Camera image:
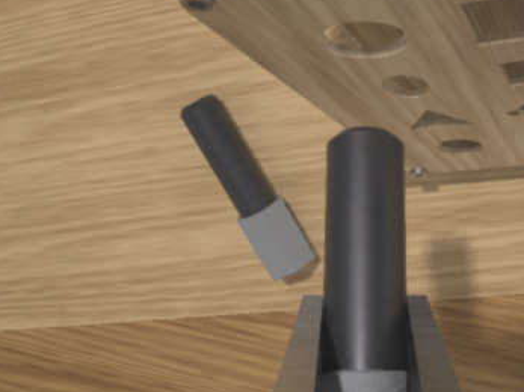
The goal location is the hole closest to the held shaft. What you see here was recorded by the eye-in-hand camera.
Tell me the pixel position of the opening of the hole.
(364, 40)
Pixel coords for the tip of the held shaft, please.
(365, 138)
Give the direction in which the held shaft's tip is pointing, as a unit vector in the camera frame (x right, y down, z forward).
[-0.01, -0.95, 0.32]
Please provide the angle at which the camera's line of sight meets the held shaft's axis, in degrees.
66
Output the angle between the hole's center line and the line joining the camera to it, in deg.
67
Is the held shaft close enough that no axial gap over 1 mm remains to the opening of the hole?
No
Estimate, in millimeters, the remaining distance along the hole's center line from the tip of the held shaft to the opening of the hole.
18.4 mm
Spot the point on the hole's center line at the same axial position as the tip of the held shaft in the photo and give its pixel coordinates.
(364, 128)
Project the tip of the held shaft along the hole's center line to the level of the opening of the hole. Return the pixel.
(365, 54)
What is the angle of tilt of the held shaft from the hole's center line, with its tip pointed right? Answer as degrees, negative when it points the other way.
1
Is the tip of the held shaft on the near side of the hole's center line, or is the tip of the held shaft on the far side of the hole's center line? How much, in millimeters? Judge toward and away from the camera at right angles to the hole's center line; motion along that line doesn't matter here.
7.3 mm to the far side
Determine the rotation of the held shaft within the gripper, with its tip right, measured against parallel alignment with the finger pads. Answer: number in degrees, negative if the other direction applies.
0
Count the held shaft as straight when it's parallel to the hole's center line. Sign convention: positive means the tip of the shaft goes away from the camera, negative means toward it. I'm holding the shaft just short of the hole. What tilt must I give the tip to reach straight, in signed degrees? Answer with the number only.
-8
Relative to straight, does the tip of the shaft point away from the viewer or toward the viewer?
away
